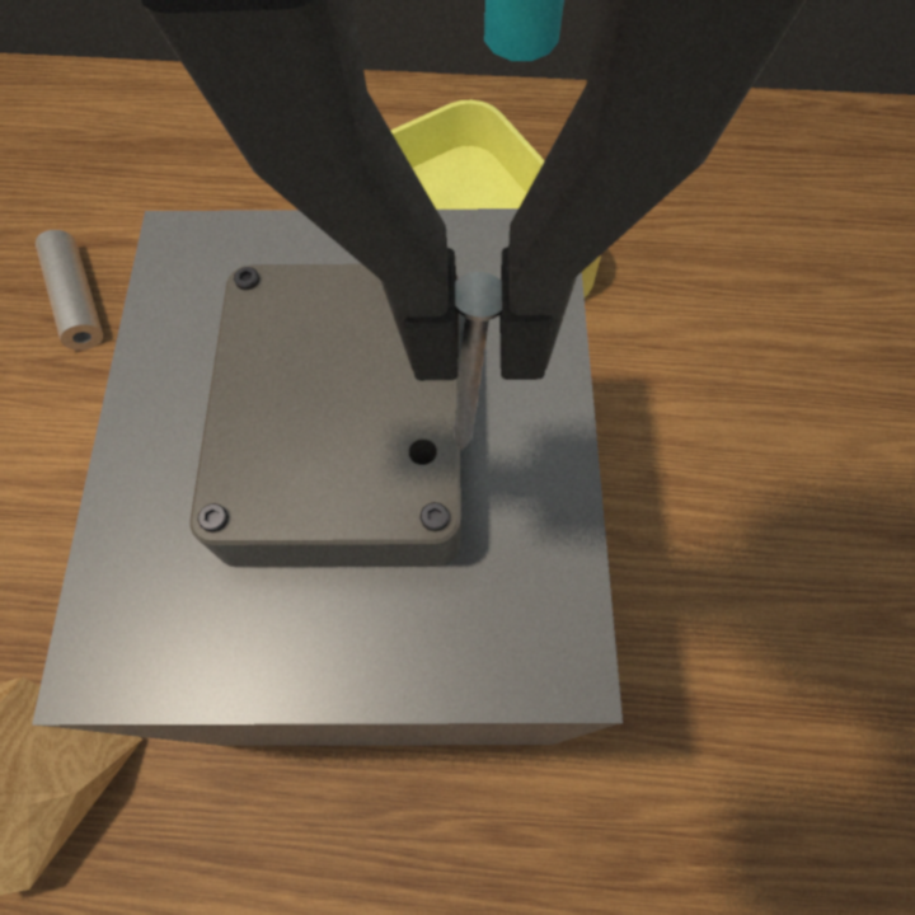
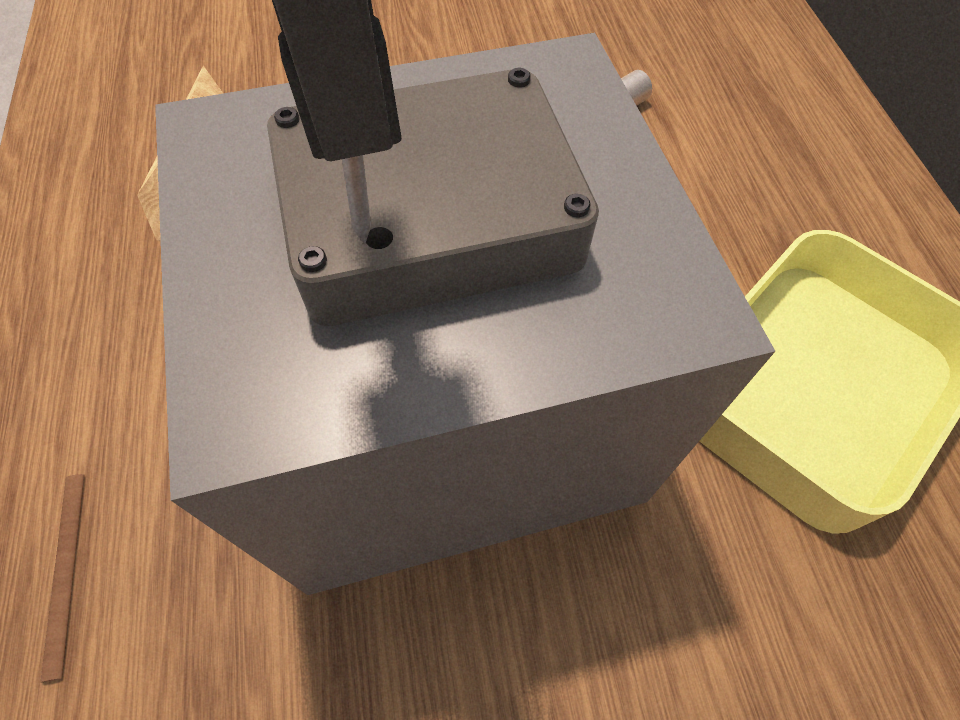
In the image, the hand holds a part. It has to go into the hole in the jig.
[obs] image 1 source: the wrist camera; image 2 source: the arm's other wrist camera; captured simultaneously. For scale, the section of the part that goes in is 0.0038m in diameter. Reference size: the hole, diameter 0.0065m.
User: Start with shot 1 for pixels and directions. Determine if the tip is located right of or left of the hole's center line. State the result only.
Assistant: Right
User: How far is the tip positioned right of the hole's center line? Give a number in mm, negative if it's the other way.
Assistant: 8
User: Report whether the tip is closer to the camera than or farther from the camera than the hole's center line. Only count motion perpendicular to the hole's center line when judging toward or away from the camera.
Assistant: Closer
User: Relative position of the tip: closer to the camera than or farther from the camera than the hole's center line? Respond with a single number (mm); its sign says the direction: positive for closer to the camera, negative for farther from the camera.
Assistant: 4
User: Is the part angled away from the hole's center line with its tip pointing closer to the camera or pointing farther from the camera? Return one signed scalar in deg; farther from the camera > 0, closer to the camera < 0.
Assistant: -3.0
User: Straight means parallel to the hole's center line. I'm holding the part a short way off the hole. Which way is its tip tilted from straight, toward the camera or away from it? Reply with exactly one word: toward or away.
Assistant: toward
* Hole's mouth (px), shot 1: (422, 451)
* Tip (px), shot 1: (461, 448)
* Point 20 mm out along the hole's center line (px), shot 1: (417, 410)
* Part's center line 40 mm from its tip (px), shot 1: (475, 331)
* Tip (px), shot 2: (364, 243)
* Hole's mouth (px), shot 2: (379, 237)
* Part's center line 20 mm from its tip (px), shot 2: (354, 175)
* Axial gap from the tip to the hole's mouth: 9 mm
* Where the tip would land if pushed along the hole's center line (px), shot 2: (370, 270)
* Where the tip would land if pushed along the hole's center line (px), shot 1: (461, 466)
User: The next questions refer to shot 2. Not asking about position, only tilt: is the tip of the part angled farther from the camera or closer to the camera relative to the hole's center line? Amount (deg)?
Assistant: Farther, 3.1 degrees
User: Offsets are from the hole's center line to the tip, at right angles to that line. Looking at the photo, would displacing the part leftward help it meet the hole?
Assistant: No
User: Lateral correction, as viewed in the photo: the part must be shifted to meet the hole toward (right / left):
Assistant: Right
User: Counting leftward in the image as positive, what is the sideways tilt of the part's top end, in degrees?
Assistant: -3.2°
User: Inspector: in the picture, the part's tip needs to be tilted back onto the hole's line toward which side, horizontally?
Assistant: Right
